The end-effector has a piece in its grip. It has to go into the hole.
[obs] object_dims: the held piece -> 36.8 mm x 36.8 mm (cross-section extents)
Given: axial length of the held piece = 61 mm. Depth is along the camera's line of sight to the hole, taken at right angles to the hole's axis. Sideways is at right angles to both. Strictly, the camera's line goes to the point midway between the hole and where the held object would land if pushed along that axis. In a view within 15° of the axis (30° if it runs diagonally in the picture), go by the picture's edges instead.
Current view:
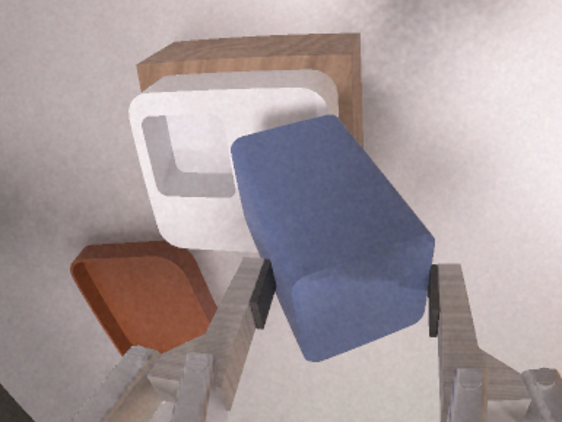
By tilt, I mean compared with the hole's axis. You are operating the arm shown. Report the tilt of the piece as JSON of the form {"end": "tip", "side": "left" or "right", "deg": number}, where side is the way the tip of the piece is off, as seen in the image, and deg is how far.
{"end": "tip", "side": "left", "deg": 29}
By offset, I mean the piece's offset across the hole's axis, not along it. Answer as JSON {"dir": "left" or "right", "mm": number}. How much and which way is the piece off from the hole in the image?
{"dir": "right", "mm": 33.8}
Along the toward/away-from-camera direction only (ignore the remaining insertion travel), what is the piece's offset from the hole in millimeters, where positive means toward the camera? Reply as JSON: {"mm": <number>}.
{"mm": 36.2}
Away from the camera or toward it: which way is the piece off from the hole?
toward
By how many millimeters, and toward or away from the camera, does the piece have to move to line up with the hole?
36.2 mm away from the camera.
